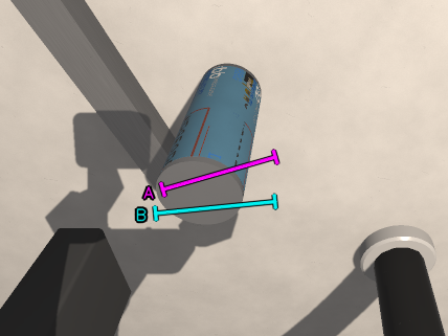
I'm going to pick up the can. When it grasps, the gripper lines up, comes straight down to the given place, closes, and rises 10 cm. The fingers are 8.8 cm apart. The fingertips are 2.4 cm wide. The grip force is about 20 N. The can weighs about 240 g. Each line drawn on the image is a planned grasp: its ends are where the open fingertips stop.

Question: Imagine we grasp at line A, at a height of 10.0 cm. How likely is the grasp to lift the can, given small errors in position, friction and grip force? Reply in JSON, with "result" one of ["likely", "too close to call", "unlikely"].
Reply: {"result": "likely"}
